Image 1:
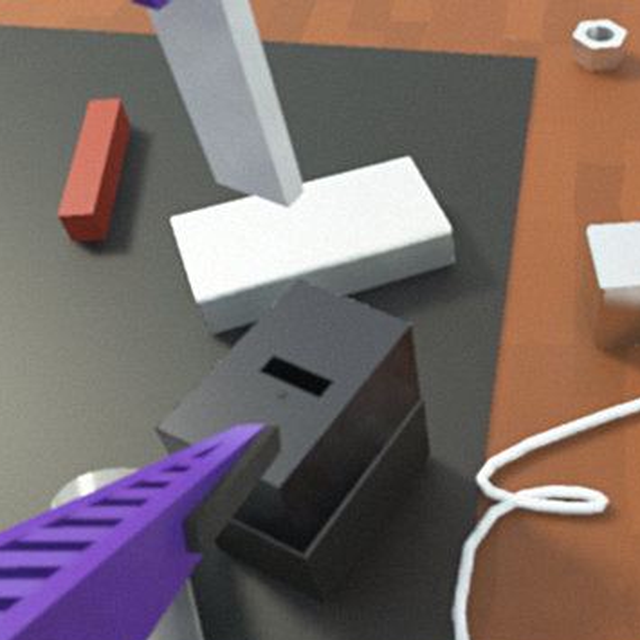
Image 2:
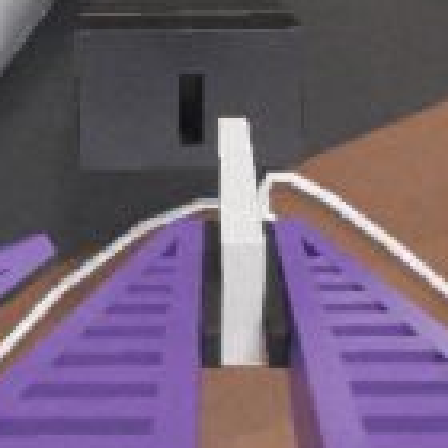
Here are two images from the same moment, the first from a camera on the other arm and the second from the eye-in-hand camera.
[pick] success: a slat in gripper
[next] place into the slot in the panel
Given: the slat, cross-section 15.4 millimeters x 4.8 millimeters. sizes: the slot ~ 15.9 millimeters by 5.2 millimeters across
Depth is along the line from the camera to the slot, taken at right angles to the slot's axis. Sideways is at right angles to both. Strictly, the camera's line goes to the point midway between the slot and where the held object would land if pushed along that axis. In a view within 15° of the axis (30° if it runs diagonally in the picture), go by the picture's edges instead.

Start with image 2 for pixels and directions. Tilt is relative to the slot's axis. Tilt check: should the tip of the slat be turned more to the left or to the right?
left
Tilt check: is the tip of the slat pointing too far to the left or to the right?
right
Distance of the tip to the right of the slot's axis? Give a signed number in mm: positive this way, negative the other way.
5.2
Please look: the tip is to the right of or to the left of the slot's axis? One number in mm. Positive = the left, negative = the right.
-5.2
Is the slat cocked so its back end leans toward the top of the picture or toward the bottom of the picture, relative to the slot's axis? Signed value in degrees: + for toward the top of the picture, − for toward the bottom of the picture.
0
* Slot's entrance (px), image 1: [296, 376]
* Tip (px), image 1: [260, 188]
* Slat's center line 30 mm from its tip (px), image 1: [204, 27]
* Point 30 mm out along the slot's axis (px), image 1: [264, 273]
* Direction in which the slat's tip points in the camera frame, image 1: [0.02, 0.54, 0.84]
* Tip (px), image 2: [232, 160]
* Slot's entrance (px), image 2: [191, 109]
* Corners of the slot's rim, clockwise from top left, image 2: [178, 73], [202, 73], [203, 144], [180, 145]
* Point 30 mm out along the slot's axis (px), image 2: [198, 142]
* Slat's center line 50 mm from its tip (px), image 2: [239, 259]
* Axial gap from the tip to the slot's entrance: 45.6 mm
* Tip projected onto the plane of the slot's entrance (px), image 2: [215, 107]
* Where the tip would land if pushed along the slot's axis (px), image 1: [309, 359]
